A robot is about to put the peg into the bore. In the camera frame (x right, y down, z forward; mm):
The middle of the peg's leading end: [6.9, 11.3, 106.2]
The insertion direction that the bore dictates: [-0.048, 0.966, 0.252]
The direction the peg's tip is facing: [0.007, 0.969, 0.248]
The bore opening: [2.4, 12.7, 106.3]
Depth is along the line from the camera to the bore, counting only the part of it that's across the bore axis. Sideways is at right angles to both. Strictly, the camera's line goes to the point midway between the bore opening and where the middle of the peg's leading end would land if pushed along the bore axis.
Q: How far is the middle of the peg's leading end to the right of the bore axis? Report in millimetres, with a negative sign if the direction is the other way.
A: 4.5
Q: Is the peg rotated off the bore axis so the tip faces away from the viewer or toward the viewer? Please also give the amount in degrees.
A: Toward, 0.1°
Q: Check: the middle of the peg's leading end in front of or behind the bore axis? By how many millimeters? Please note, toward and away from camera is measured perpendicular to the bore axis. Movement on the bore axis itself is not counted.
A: Behind, 0.6 mm
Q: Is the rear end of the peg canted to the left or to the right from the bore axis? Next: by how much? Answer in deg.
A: Left, 3.1°
